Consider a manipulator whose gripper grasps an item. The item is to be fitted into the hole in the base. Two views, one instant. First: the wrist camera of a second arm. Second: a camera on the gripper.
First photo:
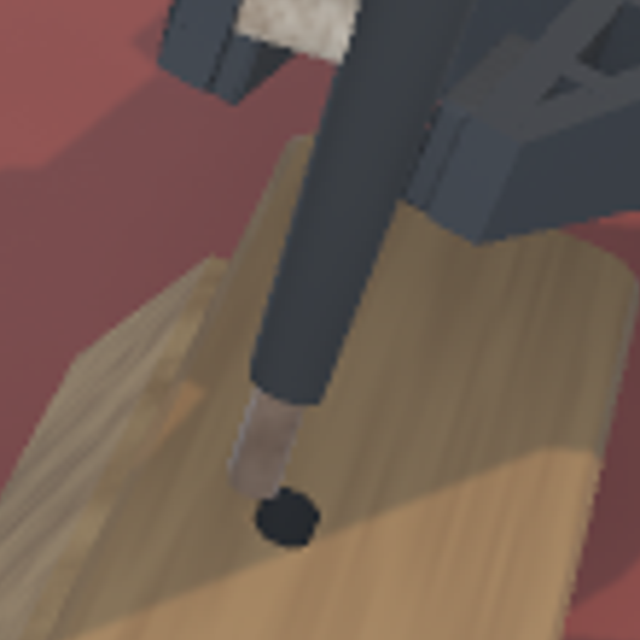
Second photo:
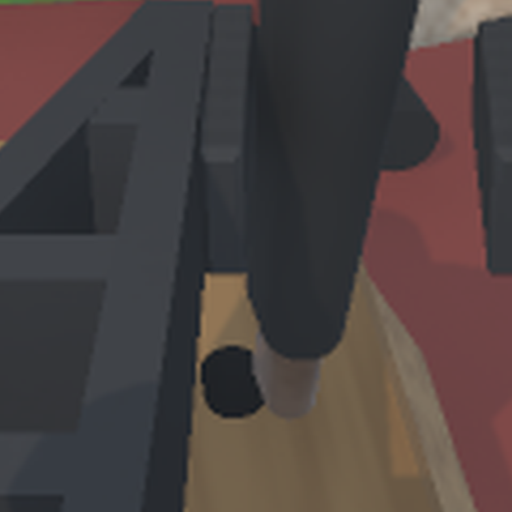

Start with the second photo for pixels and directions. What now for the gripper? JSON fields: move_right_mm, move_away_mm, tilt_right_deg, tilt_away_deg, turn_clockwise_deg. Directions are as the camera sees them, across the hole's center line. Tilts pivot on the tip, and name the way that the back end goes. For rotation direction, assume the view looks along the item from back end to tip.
{"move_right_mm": -3.6, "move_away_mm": 1.1, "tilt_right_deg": -5, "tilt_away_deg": 9, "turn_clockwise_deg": 8}
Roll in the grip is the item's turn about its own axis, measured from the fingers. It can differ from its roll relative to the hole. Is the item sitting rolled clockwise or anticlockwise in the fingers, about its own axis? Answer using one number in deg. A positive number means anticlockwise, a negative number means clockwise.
20
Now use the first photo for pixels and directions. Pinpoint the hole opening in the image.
(286, 517)
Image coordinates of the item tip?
(252, 479)
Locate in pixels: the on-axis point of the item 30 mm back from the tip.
(377, 109)
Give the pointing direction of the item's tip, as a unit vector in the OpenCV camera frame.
[-0.30, 0.91, 0.30]
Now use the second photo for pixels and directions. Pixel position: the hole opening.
(233, 381)
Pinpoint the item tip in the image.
(284, 384)
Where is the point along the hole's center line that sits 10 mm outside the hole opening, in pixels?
(229, 273)
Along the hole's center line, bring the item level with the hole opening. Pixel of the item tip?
(284, 391)
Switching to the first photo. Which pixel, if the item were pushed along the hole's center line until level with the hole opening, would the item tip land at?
(249, 486)
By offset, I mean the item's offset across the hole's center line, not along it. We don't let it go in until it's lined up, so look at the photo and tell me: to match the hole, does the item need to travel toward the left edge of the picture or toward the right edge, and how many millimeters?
Toward the right edge, 3.4 mm
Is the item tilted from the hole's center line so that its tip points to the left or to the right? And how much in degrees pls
right, 4°
